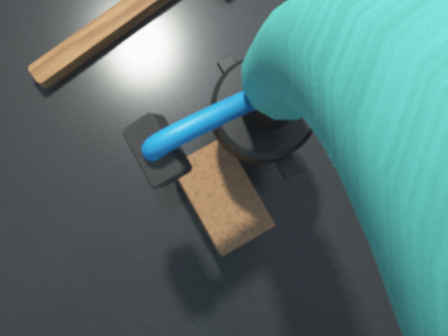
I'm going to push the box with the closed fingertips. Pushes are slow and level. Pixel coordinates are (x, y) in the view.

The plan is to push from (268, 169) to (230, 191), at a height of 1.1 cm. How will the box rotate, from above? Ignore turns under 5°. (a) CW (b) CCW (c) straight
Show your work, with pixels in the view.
In the view, it goes mostly left.
The center of mass is at (221, 196).
The push's line passes through the center of mass.
Pushing left, through the center of mass, slides it with almost no turn.
Answer: c
